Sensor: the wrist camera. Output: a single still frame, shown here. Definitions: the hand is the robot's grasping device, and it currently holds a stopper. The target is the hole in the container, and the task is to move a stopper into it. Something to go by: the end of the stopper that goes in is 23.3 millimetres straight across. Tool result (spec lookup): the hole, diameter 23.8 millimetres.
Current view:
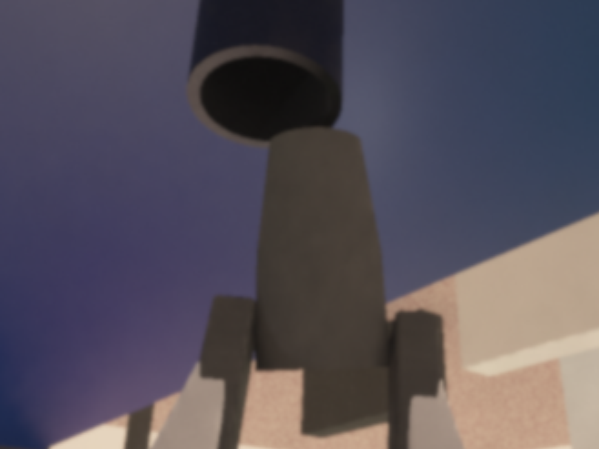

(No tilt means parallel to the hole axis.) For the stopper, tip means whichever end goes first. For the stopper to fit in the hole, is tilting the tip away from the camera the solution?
Yes

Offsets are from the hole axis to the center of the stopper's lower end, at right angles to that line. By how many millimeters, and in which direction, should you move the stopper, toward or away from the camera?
6.8 mm toward the camera

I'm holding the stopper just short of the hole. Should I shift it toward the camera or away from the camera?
I should shift it toward the camera.

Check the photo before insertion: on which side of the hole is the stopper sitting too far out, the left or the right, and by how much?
The right, 9.7 mm

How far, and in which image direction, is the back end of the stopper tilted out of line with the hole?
5° to the right
